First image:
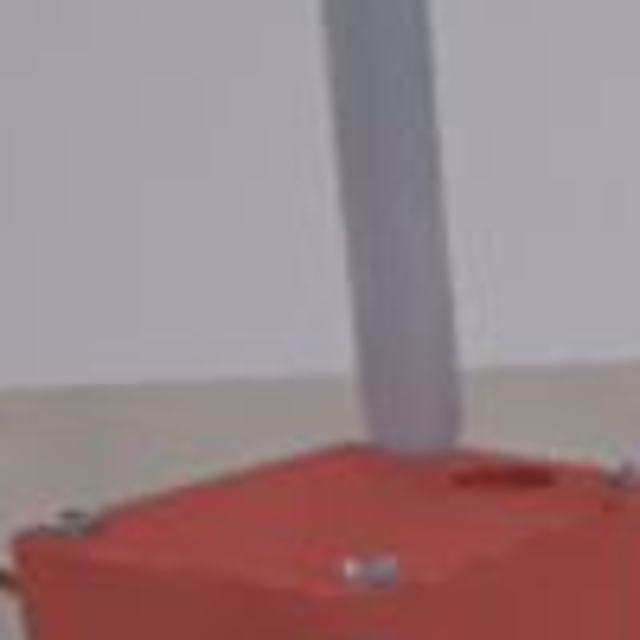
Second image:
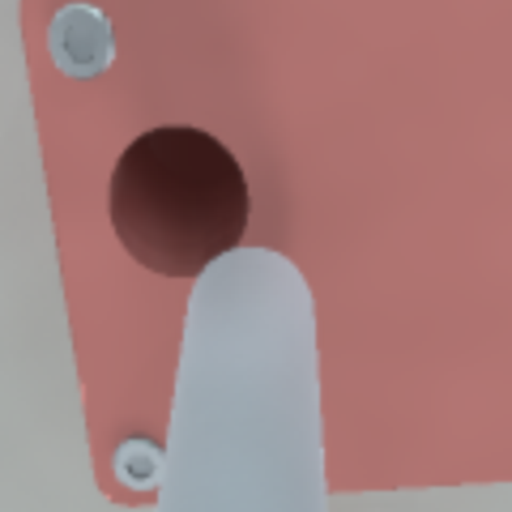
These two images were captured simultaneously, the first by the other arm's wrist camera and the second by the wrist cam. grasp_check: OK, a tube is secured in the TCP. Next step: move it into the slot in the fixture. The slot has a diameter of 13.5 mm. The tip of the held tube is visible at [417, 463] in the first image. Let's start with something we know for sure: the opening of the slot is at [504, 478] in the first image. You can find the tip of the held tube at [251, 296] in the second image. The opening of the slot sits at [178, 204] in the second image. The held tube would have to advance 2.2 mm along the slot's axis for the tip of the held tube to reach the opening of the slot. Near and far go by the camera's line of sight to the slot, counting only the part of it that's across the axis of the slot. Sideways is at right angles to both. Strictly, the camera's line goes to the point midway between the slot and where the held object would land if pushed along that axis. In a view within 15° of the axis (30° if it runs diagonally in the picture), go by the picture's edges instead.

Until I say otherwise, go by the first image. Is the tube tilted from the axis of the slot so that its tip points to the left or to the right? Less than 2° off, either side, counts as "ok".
ok
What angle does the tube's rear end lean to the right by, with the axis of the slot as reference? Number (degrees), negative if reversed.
-1
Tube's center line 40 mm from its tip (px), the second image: [243, 470]
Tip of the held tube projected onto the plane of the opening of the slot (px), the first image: [418, 480]
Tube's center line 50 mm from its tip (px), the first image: [379, 51]
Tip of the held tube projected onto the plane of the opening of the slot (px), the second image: [252, 289]
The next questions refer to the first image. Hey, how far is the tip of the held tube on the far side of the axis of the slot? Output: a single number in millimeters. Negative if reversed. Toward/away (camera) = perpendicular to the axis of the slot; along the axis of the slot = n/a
-0.2
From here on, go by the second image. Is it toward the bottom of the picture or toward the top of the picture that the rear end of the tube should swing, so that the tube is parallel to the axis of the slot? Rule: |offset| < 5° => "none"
none
